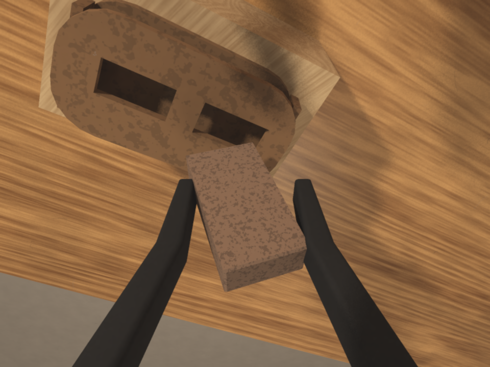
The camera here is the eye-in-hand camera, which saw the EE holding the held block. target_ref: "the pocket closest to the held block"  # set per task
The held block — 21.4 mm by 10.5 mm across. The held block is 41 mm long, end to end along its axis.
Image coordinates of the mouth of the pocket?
(230, 131)

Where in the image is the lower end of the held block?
(220, 160)

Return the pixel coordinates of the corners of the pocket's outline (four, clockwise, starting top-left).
(205, 102), (269, 130), (253, 157), (192, 132)

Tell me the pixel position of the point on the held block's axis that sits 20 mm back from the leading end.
(239, 205)

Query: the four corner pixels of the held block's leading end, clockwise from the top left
(187, 155), (250, 142), (249, 164), (190, 177)

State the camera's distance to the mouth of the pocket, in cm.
11.3 cm

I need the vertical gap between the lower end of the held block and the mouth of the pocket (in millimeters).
8.6

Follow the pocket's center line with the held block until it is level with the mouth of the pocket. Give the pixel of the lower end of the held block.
(221, 145)

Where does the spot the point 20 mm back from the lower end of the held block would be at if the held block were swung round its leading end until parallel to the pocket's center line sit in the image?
(215, 201)

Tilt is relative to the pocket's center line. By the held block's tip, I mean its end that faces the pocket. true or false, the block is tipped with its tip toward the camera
true

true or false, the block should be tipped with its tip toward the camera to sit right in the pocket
false

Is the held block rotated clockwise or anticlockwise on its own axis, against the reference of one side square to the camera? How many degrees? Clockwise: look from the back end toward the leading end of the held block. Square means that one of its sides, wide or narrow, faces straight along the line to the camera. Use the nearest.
15° clockwise

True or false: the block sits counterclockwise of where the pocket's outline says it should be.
True.

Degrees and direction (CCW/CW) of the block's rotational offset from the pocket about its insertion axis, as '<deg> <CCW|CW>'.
26 CCW

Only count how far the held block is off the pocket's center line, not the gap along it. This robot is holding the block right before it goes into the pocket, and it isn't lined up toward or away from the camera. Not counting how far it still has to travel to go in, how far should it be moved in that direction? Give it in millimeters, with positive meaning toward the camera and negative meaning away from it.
+5.9 mm
